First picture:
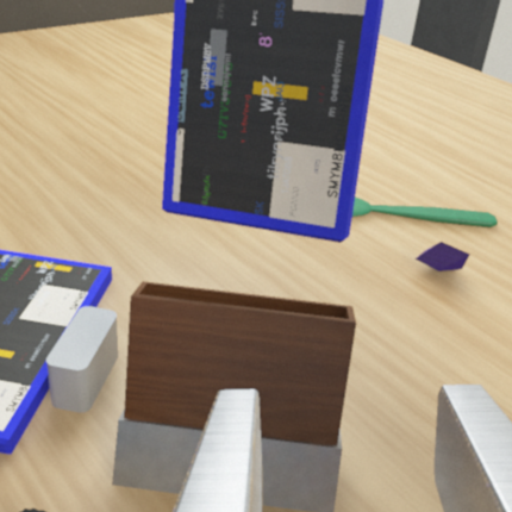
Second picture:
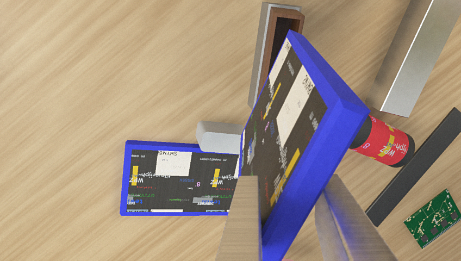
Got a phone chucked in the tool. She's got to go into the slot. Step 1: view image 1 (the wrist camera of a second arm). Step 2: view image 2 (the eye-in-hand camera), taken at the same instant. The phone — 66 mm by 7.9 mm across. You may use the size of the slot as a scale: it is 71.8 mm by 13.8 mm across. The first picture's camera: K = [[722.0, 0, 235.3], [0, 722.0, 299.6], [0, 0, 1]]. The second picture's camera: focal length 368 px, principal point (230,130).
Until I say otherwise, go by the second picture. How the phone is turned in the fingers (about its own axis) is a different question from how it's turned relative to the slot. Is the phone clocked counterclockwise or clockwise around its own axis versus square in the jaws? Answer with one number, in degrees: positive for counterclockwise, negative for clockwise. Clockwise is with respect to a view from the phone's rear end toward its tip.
-25
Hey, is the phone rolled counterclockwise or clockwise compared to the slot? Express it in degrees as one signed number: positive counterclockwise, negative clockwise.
-15
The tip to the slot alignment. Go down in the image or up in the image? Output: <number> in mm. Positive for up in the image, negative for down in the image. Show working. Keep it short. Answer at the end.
Tip at (270,87), slot at (278,77)
Gap along the axis ≈ 25.2 mm
Pushed straight in, it lands at (268,76)
Its miss has a component of 0.9 px up in the image
Scale that way ≈ 1.57 px/mm
Offset = 0.9 / 1.57 = 0.6 mm
Answer: -0.6
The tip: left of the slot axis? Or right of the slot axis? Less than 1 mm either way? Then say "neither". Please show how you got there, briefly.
Tip at (270,87), slot at (278,77)
Gap along the axis ≈ 25.2 mm
Pushed straight in, it lands at (268,76)
Its miss has a component of 10.0 px left
Scale that way ≈ 1.61 px/mm
Offset = 10.0 / 1.61 = 6.2 mm
Answer: Left
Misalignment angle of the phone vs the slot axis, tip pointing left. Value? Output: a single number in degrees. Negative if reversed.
0
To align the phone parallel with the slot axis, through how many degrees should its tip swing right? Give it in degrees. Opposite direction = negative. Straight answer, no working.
0
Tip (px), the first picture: (252,226)
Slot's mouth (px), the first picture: (244,300)
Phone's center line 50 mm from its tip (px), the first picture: (268,75)
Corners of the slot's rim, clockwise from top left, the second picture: (277,16), (300,19), (279,131), (259,128)
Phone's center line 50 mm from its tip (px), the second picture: (275,119)
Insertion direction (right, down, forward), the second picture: [0.06, -0.38, 0.92]
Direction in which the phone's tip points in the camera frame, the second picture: [0.05, -0.38, 0.92]
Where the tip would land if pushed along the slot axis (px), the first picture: (245,295)
